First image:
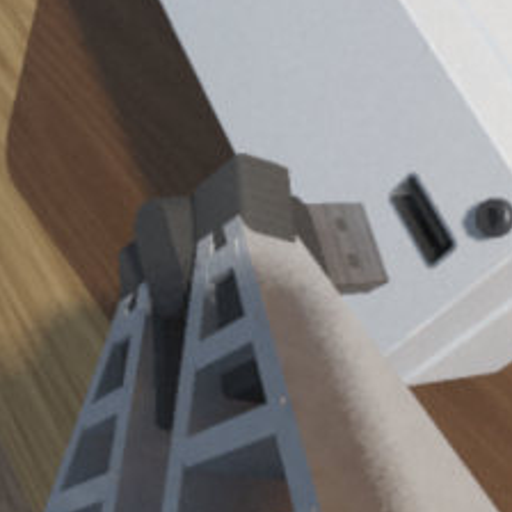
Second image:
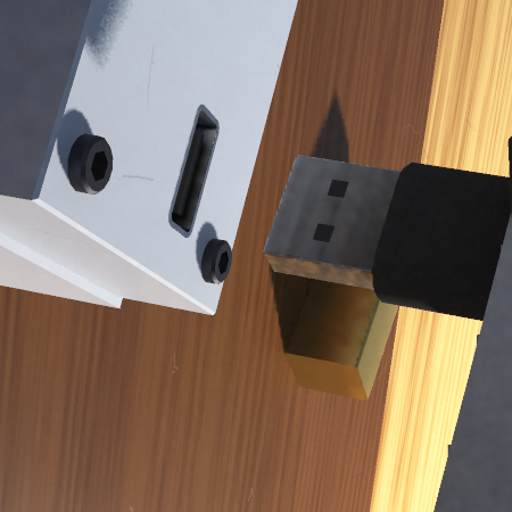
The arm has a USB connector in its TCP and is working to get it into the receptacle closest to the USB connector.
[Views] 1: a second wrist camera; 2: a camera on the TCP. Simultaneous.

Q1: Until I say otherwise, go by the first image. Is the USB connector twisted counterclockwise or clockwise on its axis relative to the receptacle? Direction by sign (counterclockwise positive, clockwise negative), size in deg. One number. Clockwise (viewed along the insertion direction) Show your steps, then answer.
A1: Across its leading end, its midline runs from (352, 208) to (379, 287)
Matched to the receptacle, that would run from (347, 213) to (385, 283)
So it's rolled about 11° clockwise
So: -11
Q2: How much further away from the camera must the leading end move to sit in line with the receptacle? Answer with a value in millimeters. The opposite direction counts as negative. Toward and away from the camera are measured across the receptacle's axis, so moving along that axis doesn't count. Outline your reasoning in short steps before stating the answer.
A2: The first image: leading end at (366, 247), receptacle at (421, 220)
The second image: leading end at (284, 212), receptacle at (194, 171)
Let g be the gap along the axis, d the offset away from the first image's camera, and s the offset downward in the first image
s ≈ 3.6 mm
In the first image it looks 7.2 mm out along the axis: 0.65 g + 0.76 d - 0.02 s = 7.2
In the second image it looks 9.7 mm out along the axis: 0.9 g - 0.27 d - 0.33 s = 9.7
Solving: g = 11.9 mm, d = -0.6 mm
So: 0.6
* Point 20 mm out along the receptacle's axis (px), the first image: (319, 222)
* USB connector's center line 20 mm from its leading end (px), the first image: (253, 252)
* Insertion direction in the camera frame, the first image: [0.87, -0.07, 0.49]
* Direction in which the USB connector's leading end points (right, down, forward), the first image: [0.87, -0.07, 0.49]
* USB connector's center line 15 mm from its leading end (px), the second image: (420, 235)
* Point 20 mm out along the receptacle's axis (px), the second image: (367, 200)
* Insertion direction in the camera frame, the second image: [-0.96, -0.18, 0.22]
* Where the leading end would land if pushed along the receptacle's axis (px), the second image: (181, 195)
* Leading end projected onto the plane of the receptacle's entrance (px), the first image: (425, 245)
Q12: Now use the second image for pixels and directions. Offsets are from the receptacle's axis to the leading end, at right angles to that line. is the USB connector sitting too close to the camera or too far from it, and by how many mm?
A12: too close to the camera, 2.4 mm
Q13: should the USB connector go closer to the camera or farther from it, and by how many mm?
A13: farther from the camera, 2.4 mm
